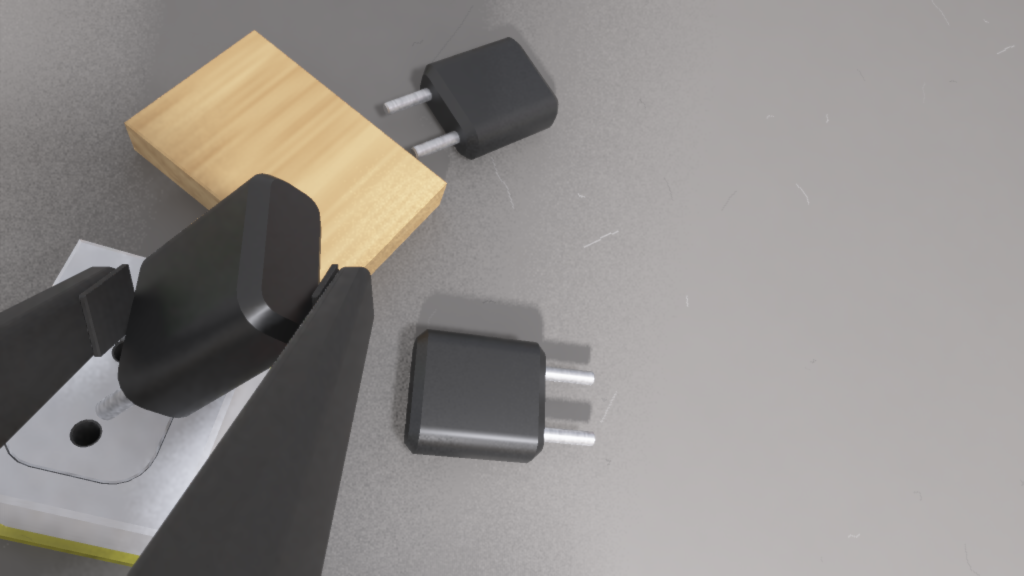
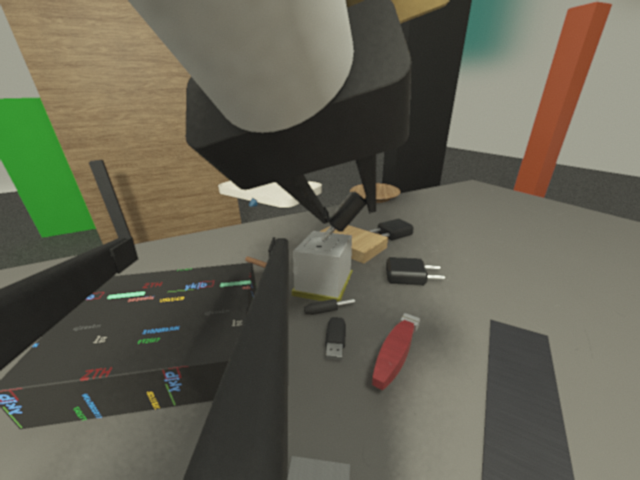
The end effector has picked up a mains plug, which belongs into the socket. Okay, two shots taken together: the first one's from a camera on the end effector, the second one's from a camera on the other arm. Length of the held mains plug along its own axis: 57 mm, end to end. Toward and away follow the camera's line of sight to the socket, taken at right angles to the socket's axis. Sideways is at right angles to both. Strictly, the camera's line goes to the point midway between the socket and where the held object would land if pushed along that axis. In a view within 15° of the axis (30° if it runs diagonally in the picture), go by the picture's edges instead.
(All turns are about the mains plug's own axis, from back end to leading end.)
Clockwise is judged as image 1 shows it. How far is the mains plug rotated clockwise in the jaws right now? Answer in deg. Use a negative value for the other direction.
-13
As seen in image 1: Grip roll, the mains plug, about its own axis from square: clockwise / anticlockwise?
Anticlockwise
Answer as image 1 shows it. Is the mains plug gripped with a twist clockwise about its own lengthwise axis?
No
